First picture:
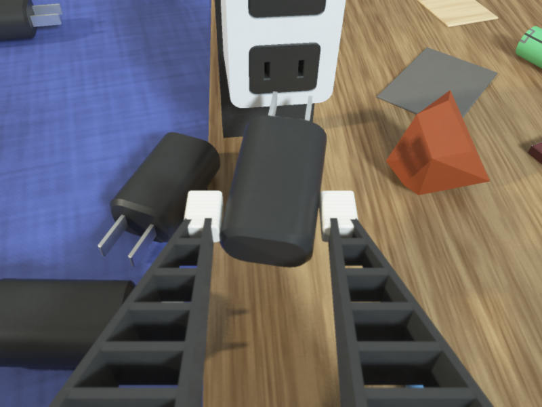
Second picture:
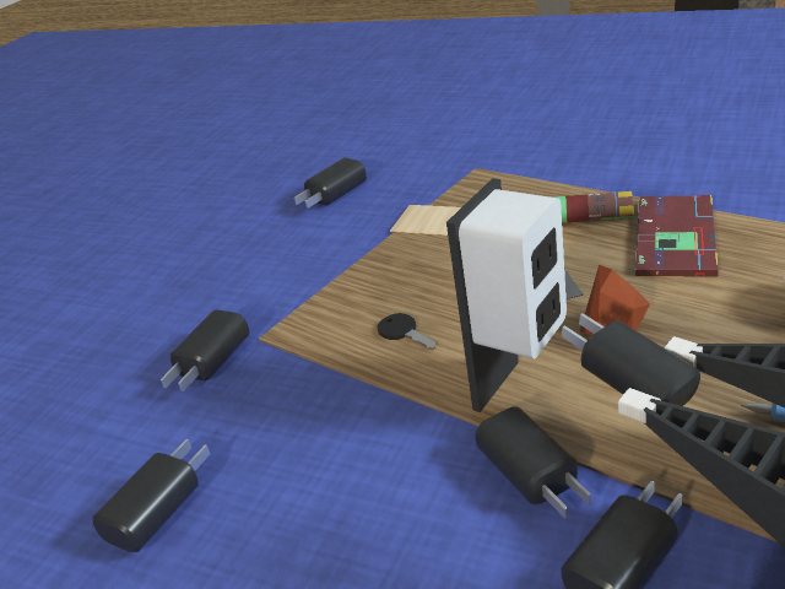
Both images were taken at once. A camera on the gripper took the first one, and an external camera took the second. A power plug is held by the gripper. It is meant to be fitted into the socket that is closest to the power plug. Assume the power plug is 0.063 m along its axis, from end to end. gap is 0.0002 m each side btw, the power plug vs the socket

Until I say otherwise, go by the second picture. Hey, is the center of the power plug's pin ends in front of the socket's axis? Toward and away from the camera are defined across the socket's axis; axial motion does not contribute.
No

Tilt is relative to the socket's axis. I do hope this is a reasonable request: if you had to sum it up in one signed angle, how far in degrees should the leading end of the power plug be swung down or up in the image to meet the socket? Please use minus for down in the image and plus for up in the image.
-18°

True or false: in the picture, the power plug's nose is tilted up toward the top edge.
True

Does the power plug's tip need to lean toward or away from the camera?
It needs to lean toward the camera.

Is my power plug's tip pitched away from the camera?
Yes.

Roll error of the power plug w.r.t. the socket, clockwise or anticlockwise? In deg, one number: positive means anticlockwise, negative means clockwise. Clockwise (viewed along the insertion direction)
1
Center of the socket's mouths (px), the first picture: (284, 69)
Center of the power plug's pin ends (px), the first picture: (292, 99)
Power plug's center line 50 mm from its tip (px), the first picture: (271, 216)
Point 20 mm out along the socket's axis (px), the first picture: (293, 102)
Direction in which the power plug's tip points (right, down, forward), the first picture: [0.16, -0.83, 0.53]
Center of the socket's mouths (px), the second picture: (548, 312)
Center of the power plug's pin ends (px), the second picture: (571, 324)
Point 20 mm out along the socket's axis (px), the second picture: (588, 321)
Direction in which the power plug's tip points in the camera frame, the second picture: [-0.64, -0.48, 0.60]
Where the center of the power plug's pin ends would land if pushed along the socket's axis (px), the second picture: (550, 319)
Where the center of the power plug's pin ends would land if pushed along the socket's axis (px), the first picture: (287, 82)

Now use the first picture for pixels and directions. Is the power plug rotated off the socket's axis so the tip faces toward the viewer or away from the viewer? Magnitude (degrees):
Toward, 5°

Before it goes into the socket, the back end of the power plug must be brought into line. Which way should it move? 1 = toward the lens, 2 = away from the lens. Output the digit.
1
